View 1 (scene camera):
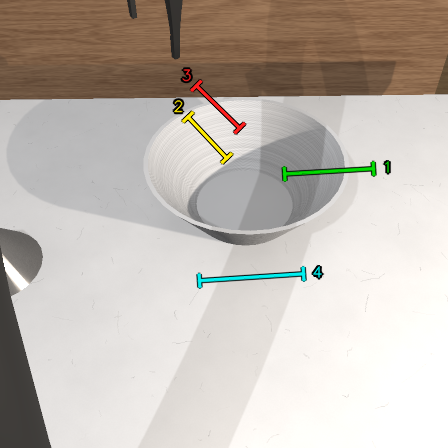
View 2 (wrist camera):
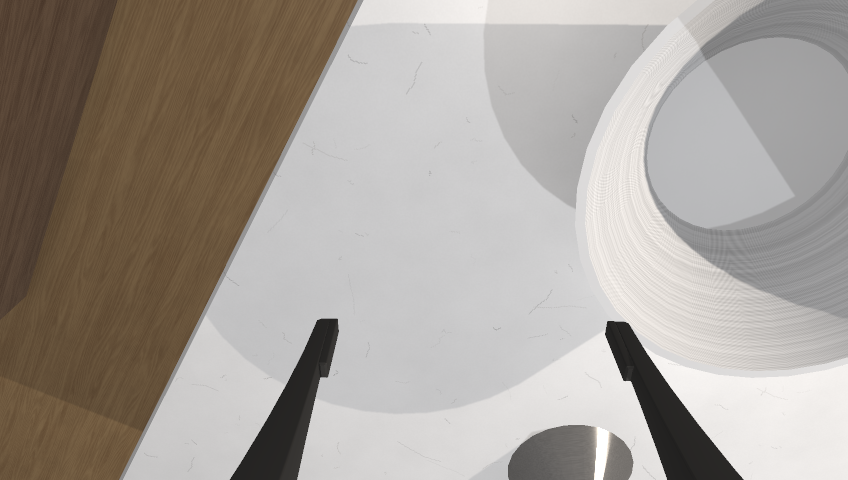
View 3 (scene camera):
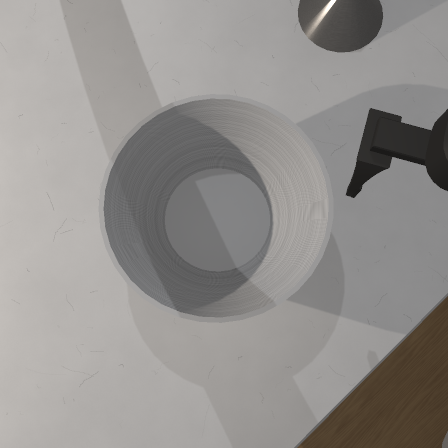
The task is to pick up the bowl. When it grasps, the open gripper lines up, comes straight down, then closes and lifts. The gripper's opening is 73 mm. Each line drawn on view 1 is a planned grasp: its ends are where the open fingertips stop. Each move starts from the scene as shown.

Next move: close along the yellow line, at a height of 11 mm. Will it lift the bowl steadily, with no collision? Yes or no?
No

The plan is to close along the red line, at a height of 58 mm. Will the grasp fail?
Yes.
